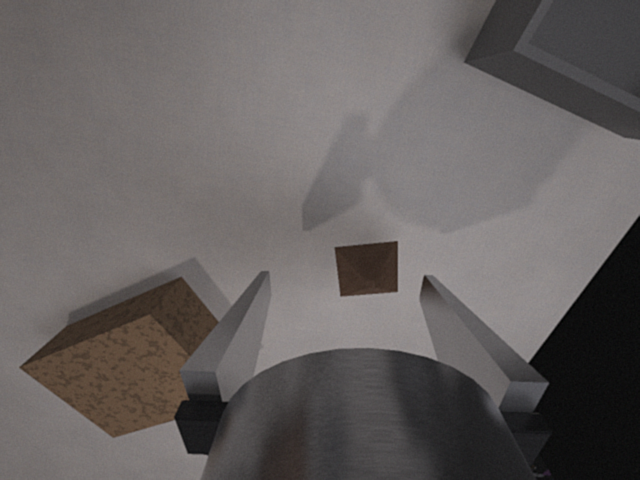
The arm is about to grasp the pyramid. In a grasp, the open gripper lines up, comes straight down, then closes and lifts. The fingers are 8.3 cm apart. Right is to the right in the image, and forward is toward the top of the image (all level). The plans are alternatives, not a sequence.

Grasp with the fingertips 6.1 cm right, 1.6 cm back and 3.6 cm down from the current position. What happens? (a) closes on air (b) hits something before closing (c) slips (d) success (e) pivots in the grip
b

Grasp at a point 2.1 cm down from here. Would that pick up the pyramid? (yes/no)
no

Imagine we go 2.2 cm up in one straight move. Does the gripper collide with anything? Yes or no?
No

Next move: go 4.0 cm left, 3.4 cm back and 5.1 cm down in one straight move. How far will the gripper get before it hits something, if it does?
About 4.0 cm

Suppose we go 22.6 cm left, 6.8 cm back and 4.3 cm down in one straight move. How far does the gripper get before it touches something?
About 7.6 cm
